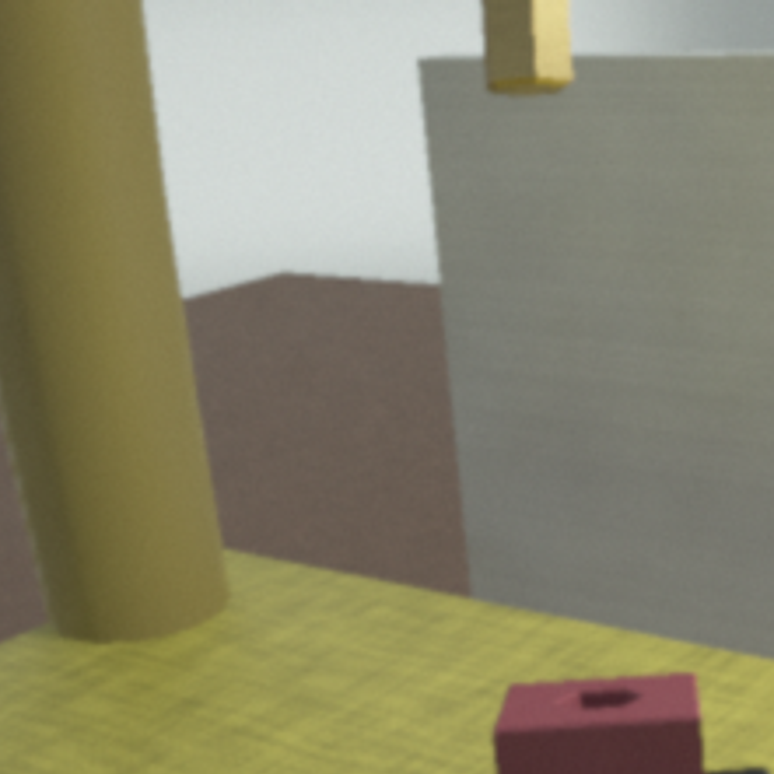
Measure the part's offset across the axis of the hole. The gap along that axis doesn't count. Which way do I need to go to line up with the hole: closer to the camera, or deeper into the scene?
Deeper into the scene.
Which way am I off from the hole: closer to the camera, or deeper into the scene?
Closer to the camera.
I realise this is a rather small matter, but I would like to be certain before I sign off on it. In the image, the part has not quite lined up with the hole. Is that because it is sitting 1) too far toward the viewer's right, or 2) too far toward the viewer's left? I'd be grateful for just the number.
2
